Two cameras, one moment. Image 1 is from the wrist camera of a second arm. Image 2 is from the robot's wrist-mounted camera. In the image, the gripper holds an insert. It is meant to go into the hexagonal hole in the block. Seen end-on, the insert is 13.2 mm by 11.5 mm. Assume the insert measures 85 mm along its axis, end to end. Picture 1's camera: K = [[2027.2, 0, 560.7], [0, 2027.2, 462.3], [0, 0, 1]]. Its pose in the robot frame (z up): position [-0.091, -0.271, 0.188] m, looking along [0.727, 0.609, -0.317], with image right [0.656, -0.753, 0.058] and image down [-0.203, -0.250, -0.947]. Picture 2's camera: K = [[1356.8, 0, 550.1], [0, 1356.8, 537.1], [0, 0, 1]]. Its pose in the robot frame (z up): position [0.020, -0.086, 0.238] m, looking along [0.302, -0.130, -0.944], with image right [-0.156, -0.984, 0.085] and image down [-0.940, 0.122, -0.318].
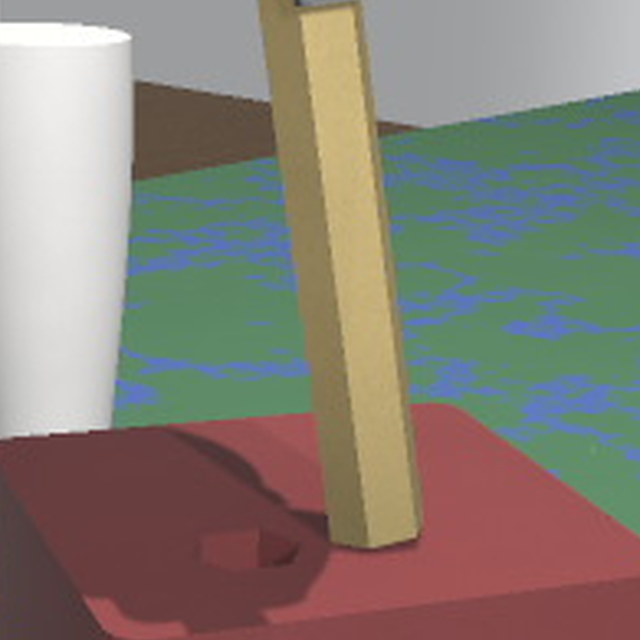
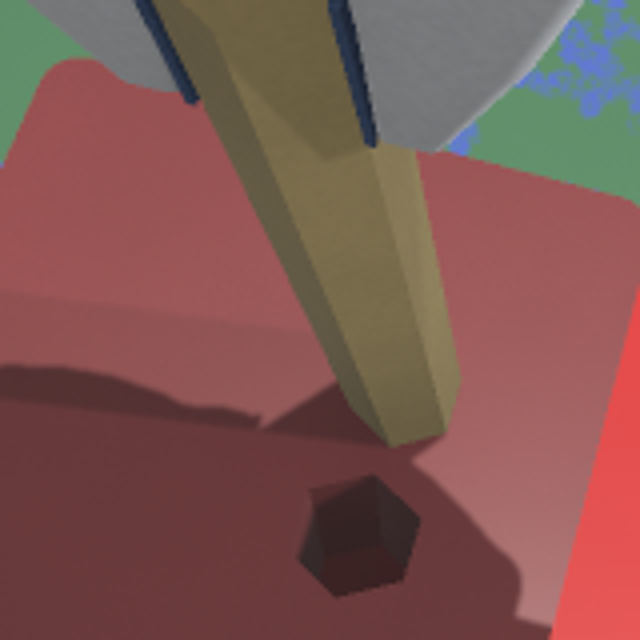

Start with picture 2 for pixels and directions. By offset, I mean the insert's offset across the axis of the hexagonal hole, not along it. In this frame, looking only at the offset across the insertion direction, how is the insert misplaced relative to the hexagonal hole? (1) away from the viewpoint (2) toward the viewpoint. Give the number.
1
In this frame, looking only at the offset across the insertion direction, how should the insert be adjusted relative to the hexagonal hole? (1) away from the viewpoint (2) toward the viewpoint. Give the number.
2
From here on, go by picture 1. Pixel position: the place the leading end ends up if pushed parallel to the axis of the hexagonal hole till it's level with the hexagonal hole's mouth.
(377, 537)
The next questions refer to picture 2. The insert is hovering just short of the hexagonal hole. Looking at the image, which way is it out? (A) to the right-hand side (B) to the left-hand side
A
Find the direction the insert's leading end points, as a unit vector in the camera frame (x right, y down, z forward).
[0.00, 0.20, 0.98]
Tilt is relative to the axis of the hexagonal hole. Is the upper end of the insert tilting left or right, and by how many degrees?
Left, 6 degrees
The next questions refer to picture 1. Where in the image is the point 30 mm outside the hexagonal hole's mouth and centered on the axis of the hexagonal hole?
(248, 325)
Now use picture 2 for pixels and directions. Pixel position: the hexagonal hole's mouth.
(355, 534)
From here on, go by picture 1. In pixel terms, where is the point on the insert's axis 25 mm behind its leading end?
(354, 349)
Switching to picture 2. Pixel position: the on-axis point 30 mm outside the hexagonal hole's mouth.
(338, 430)
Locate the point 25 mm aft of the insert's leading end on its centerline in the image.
(380, 316)
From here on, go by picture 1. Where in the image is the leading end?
(377, 530)
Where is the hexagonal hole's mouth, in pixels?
(246, 549)
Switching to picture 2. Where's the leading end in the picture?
(406, 394)
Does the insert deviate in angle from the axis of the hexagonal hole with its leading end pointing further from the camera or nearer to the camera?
Further
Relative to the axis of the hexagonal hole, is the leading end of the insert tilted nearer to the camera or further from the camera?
Further
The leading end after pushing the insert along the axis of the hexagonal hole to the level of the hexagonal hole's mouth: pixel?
(406, 398)
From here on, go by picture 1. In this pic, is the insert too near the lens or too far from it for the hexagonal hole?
Too far
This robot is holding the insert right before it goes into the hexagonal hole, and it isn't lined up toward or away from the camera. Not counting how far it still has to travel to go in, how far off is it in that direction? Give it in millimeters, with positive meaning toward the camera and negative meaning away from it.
-5 mm
